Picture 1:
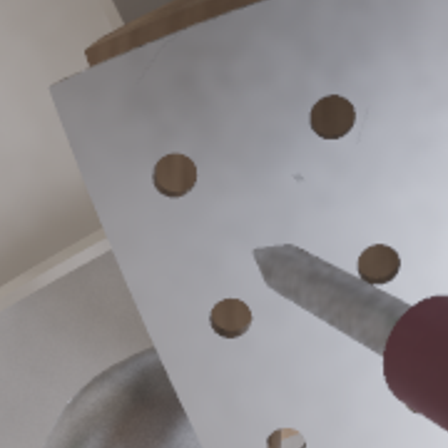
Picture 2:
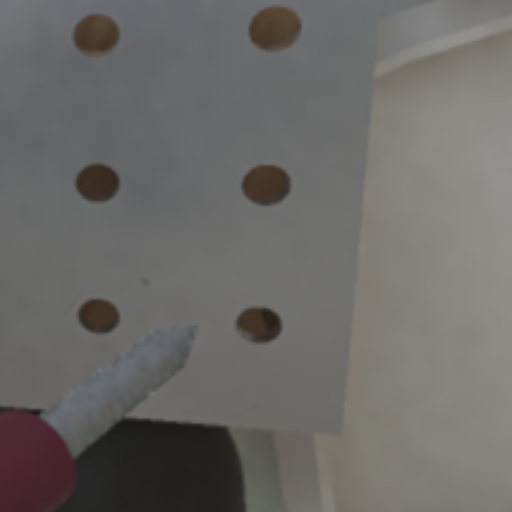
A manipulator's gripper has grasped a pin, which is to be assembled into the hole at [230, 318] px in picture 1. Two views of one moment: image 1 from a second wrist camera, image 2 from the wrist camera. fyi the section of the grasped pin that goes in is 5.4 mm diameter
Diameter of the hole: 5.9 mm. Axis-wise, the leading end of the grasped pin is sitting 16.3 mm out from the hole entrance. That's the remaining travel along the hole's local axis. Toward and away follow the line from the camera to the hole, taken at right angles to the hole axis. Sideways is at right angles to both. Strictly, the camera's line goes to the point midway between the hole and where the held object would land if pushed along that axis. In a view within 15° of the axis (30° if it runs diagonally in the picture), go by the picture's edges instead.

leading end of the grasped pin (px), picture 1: (255, 251)
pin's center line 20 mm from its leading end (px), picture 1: (335, 296)
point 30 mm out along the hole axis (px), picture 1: (215, 428)
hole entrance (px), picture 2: (266, 185)
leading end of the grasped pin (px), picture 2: (195, 327)
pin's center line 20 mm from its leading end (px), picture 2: (117, 388)
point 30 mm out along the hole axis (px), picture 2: (298, 293)
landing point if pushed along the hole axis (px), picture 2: (189, 268)
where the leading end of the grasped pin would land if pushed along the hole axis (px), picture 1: (262, 209)
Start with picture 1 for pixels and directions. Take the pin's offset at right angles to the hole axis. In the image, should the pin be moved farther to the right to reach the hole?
No
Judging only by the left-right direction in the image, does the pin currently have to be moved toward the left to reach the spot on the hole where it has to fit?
Yes
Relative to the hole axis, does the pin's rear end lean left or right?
right
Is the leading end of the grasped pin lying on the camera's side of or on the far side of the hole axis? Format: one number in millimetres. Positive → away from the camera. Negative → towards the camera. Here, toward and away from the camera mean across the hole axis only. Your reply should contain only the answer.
-15.6
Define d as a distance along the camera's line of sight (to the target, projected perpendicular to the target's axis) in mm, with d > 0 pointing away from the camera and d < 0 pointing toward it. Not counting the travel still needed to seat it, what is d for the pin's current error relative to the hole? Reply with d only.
-15.6
